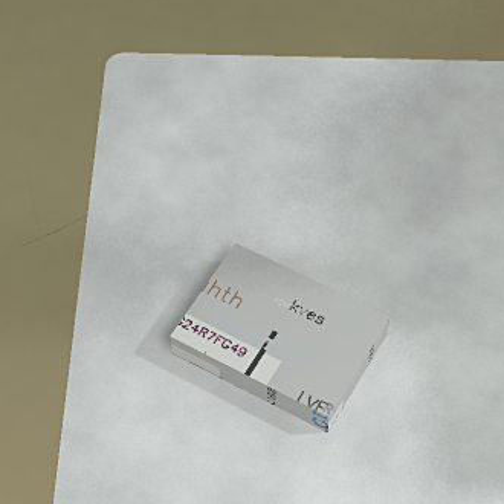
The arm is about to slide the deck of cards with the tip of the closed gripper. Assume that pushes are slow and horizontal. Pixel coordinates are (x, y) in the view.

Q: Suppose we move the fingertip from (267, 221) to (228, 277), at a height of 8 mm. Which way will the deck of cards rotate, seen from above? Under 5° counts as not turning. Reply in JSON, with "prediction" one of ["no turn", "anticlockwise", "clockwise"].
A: {"prediction": "anticlockwise"}

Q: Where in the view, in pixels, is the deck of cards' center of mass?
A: (280, 335)

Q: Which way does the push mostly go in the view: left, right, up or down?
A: down
